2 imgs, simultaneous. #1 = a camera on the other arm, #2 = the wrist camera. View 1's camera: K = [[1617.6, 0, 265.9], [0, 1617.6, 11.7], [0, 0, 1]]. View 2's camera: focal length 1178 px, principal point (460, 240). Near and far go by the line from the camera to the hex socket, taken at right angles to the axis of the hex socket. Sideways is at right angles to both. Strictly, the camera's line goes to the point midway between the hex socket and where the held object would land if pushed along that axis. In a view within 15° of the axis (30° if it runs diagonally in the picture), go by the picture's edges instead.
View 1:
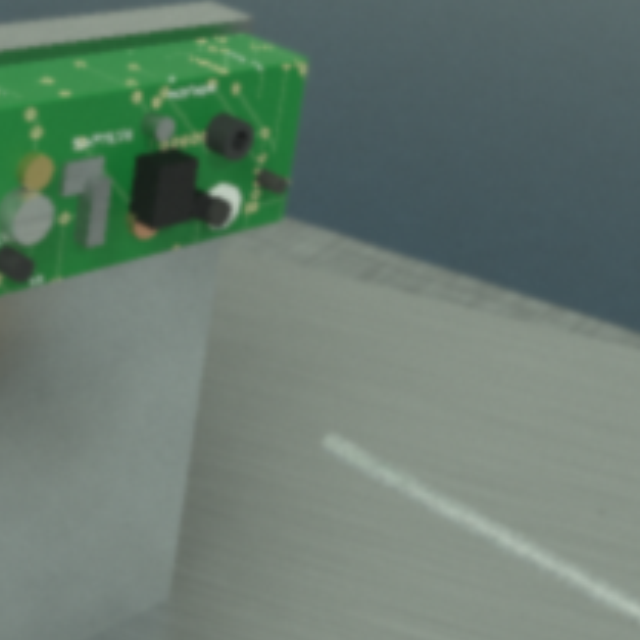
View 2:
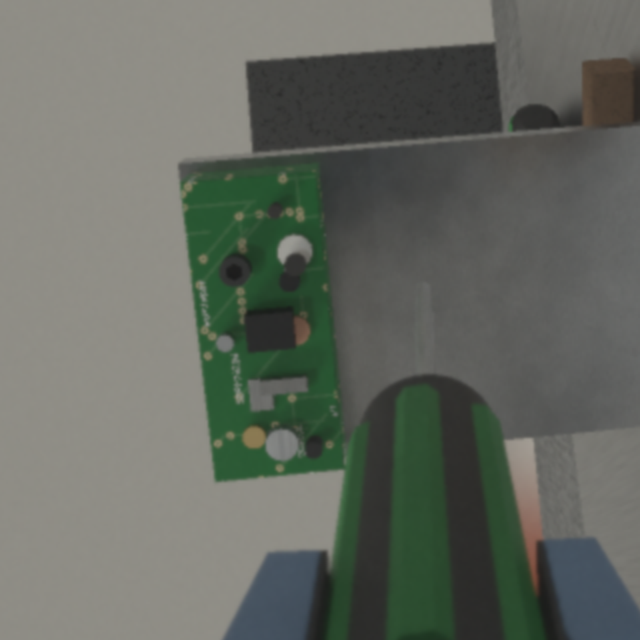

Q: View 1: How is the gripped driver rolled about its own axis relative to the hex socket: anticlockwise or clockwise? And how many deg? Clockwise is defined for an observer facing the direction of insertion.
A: Unclear from this view: probably between 17.0° clockwise and 16.0° anticlockwise. I'd look again from closer, or from another side.
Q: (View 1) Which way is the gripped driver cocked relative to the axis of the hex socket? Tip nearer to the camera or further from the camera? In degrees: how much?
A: Further, 2.2°
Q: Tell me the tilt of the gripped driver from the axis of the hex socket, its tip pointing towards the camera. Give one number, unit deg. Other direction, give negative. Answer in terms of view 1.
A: -2.2
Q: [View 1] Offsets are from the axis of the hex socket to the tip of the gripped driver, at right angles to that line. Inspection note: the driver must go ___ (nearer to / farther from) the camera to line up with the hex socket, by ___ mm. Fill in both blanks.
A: Nearer to, 19 mm
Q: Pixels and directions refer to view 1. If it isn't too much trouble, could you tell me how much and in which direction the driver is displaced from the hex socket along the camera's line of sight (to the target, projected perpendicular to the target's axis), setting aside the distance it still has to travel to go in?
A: 19 mm away from the camera
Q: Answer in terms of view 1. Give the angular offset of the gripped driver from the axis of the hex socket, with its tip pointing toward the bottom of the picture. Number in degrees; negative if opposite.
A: 1.5
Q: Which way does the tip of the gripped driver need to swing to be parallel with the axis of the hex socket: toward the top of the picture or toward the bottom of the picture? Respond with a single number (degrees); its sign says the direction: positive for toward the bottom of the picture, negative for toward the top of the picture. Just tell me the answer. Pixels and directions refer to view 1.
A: -1.5
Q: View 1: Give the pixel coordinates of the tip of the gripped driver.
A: (327, 441)
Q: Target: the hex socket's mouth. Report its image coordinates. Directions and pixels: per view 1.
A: (239, 141)
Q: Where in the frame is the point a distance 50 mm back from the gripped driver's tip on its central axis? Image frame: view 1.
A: (599, 591)
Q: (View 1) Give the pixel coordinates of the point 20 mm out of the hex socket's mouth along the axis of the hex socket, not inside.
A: (332, 182)
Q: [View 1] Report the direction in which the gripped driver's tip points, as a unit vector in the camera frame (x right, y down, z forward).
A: [-0.71, -0.23, 0.66]
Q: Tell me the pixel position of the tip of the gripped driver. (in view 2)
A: (422, 288)
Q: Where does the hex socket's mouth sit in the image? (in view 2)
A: (234, 272)
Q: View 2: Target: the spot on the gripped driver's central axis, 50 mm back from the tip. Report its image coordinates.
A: (425, 364)
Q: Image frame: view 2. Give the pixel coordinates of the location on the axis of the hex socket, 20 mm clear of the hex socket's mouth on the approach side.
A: (223, 292)
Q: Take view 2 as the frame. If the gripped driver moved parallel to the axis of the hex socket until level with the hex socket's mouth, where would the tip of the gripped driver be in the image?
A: (416, 260)
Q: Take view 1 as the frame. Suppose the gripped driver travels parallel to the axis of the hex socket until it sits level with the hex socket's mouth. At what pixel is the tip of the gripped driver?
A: (202, 368)
